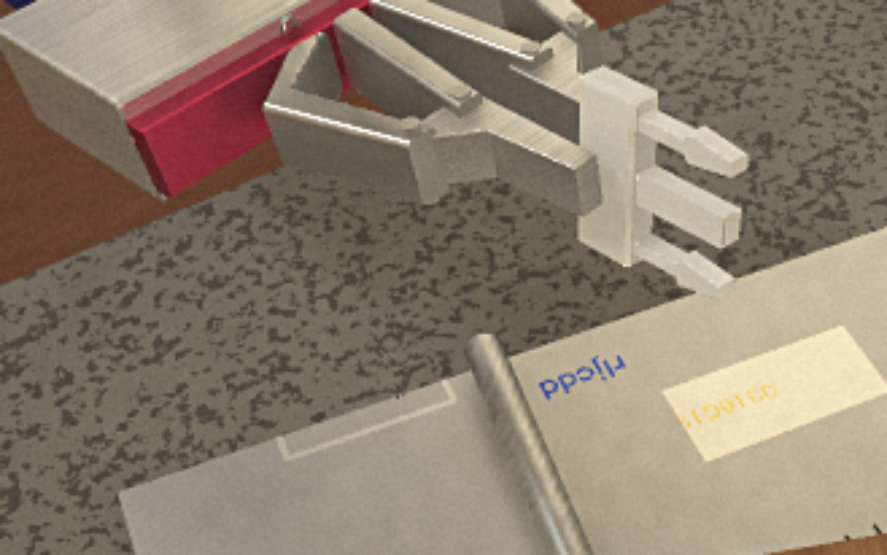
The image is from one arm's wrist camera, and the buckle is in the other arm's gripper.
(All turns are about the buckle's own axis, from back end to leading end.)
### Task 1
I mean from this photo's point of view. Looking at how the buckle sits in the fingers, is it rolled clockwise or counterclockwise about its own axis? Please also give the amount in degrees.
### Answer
Clockwise, 12 degrees
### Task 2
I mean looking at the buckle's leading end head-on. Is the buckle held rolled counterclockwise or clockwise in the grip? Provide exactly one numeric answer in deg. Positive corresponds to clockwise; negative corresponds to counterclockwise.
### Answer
+12
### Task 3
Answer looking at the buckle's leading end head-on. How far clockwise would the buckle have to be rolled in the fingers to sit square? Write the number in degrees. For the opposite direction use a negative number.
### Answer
-12
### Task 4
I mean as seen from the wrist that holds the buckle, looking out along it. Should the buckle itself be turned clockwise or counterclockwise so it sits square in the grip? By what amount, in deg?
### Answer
Clockwise, 12 degrees
